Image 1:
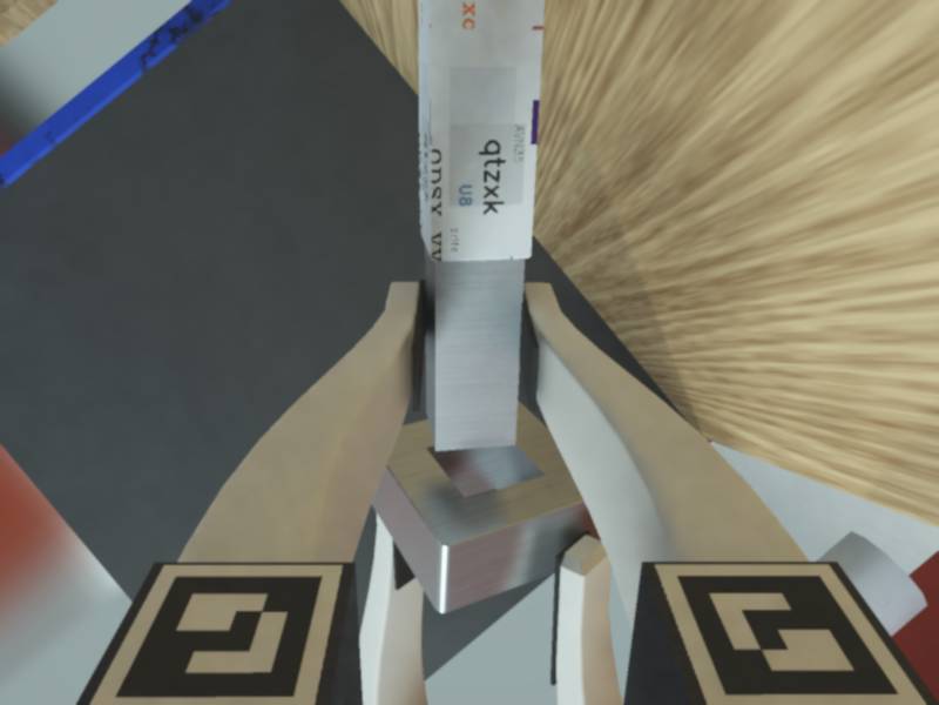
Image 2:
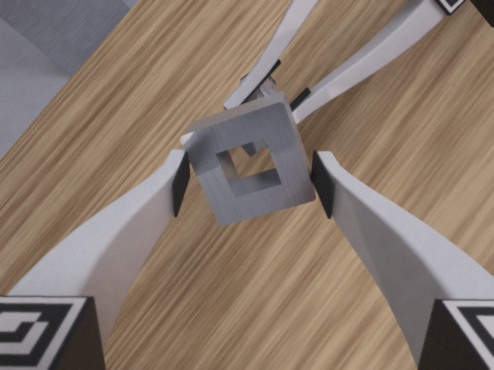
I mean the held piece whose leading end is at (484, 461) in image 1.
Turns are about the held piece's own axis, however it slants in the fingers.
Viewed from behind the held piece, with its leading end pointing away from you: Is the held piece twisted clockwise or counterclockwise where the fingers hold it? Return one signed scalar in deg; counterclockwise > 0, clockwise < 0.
21.9
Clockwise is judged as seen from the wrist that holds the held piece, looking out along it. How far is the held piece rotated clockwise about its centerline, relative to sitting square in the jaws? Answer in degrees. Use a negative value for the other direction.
-21.9
